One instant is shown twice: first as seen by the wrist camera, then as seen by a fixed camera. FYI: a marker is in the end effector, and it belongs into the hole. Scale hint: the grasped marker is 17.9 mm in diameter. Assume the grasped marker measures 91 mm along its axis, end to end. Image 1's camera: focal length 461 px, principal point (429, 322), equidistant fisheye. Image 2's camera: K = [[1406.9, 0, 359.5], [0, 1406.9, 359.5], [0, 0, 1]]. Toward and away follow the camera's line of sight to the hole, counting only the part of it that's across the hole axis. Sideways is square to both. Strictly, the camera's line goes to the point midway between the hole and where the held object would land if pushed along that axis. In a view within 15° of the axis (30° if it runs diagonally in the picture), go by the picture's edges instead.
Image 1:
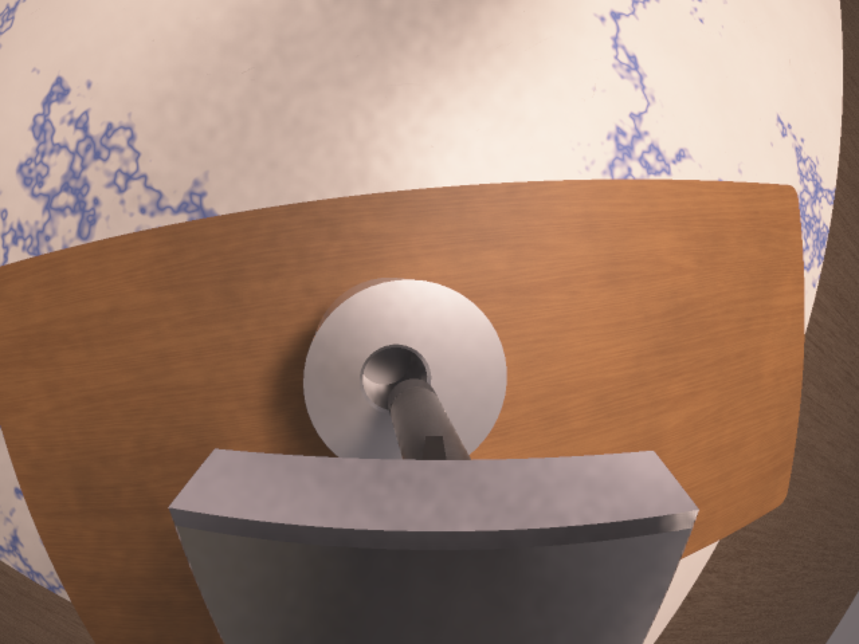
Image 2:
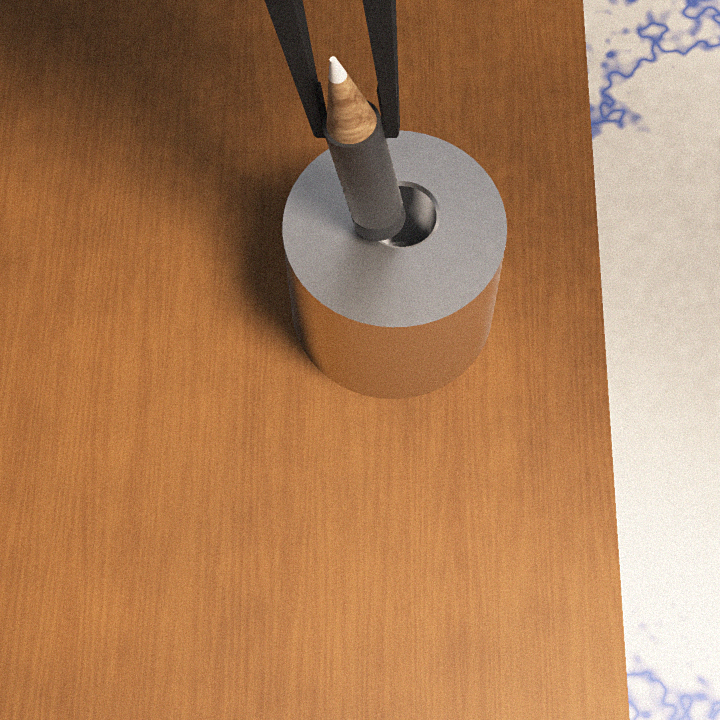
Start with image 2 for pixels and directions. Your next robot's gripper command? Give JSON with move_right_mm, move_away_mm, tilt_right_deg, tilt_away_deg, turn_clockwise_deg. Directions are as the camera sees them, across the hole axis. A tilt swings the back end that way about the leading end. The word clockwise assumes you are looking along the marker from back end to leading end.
{"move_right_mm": 7.4, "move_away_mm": 4.5, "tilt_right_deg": 9, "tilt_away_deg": 0, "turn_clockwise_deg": 0}
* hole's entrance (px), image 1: (395, 380)
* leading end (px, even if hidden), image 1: (411, 400)
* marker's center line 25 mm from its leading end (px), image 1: (425, 433)
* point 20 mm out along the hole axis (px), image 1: (403, 394)
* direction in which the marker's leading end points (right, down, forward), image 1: [-0.20, -0.26, 0.95]
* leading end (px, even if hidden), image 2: (379, 219)
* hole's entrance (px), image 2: (401, 214)
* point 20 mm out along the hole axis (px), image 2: (402, 184)
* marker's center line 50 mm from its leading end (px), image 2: (356, 138)
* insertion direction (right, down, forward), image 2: [0.01, 0.40, 0.92]
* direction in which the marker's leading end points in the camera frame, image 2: [0.16, 0.41, 0.90]
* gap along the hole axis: 4.2 mm
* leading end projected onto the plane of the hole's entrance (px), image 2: (379, 225)
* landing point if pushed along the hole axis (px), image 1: (410, 397)
